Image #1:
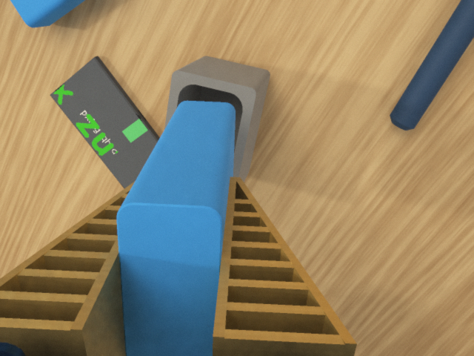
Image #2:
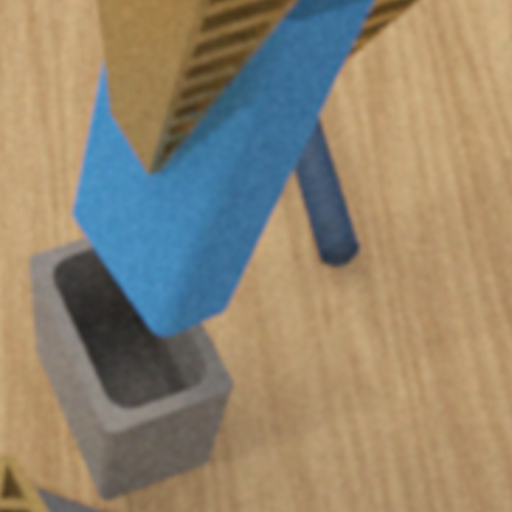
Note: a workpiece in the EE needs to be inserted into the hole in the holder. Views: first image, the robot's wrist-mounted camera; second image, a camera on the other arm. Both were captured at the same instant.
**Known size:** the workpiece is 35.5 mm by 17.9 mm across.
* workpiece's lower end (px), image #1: (205, 156)
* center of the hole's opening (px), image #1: (203, 144)
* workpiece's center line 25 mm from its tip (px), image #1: (197, 188)
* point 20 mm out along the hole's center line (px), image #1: (187, 163)
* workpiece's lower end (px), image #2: (148, 258)
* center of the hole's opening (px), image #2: (127, 320)
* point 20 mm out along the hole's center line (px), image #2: (132, 266)
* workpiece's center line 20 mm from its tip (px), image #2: (171, 189)
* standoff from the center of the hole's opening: 0.0168 m
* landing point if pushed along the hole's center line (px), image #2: (143, 303)
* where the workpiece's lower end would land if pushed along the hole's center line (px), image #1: (217, 141)
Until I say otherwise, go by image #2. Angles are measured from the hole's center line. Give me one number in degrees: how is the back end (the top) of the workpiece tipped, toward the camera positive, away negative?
-4.5°
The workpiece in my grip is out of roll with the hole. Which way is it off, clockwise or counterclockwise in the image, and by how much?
Counterclockwise, by 8.7°.
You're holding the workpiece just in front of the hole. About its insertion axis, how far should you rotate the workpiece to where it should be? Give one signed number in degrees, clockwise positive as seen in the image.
+8.7°
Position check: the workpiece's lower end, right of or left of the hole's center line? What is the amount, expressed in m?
right, 0.0030 m
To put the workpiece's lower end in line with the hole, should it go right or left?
left
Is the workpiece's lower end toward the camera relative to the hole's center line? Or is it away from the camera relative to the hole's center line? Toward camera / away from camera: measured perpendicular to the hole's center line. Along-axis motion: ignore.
away
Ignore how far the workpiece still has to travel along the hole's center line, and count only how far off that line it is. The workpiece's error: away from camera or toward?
Away from the camera.
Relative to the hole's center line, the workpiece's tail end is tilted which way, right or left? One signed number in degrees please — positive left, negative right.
-7.8
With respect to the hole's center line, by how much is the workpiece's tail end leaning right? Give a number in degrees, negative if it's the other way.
7.8
